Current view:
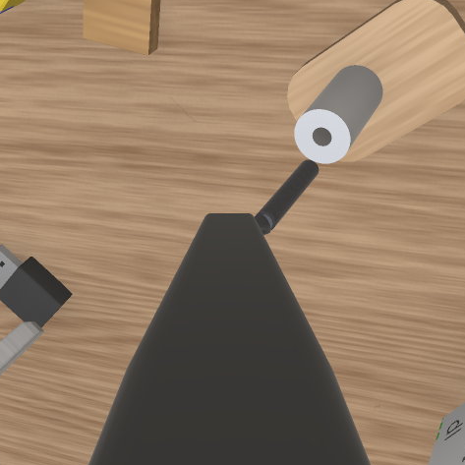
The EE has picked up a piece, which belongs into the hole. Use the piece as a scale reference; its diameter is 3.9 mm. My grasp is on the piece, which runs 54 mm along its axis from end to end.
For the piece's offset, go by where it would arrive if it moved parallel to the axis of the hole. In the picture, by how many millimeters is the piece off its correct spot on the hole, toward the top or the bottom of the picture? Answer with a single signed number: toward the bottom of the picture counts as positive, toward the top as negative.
+2 mm
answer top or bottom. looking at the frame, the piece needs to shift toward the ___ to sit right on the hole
top
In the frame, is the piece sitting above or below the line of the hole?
Below
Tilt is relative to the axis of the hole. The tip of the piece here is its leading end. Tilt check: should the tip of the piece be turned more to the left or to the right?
left
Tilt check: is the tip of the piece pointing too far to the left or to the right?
right
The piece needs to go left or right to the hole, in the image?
Left
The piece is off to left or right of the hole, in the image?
Right
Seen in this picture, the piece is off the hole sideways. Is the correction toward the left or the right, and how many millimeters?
Toward the left, 1 mm
